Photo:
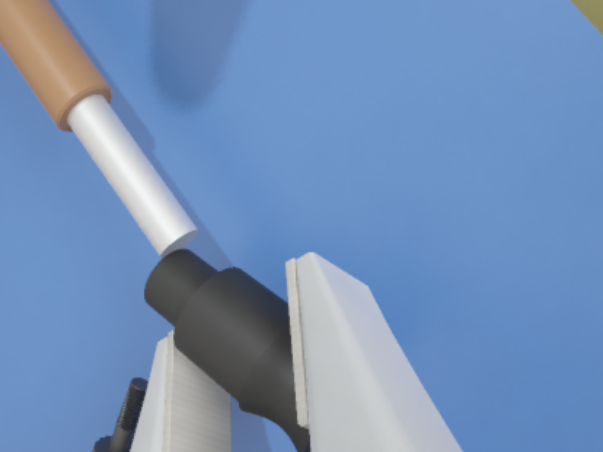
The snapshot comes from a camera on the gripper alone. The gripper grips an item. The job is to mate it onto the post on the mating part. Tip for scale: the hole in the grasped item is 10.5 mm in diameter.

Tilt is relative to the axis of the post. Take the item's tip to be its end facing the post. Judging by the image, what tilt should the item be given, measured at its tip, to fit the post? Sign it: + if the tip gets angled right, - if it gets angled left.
15°
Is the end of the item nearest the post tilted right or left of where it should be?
left
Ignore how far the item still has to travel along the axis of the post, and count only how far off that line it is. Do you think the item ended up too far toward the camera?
No
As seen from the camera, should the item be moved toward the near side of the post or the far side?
near
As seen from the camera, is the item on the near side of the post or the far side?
far
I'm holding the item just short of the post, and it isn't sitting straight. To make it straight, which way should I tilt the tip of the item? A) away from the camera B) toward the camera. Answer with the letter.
B
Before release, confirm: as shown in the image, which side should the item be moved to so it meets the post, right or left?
Right
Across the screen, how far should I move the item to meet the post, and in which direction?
6 mm to the right
